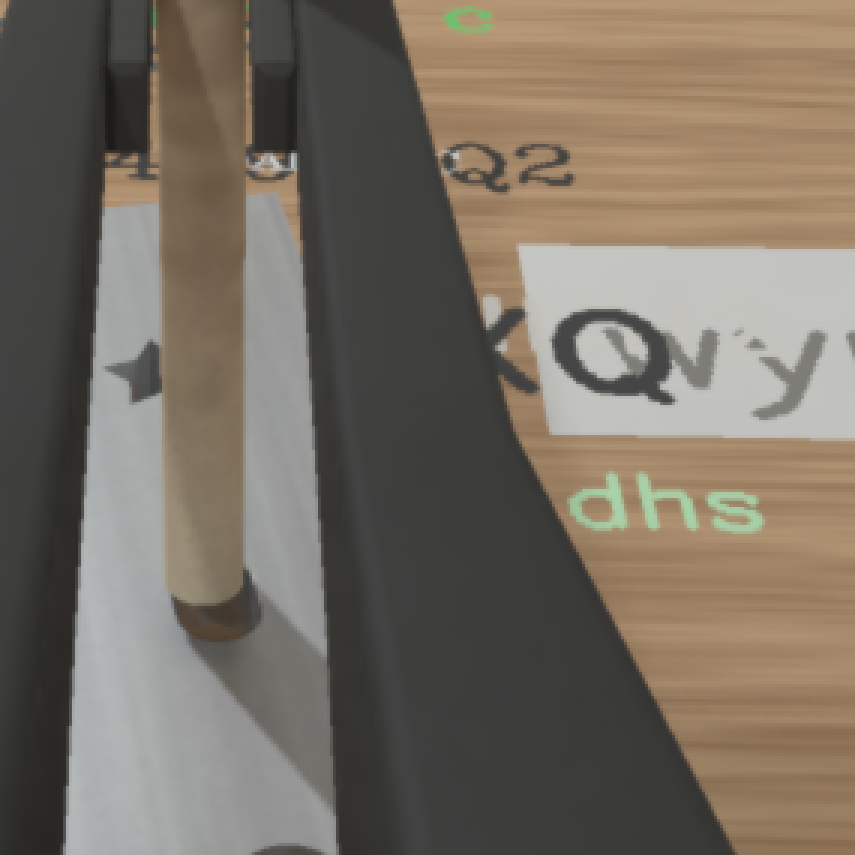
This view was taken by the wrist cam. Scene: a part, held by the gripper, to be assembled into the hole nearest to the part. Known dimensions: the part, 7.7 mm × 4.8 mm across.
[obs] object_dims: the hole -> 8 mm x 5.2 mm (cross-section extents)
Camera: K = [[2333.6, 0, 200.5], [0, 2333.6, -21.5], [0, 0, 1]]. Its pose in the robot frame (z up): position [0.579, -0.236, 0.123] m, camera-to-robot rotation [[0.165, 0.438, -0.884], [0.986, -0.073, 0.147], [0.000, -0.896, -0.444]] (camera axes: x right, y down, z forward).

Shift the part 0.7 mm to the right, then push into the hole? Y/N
No. Turn the part 9 deg anticlockwise, as seen from its top. Then make that move, and guide it straight in.

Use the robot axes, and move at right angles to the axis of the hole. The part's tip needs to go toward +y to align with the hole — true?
Yes

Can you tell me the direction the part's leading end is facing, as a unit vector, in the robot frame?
[0.01, 0.00, -1.00]

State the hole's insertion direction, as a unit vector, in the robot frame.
[0.00, 0.00, -1.00]

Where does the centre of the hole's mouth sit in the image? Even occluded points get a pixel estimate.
x=215, y=595

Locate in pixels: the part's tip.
x=203, y=563

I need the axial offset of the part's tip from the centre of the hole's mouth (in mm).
2.3 mm

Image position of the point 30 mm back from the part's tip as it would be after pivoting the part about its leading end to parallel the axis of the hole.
x=204, y=140

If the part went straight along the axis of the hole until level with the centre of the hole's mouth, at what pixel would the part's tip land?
x=203, y=592
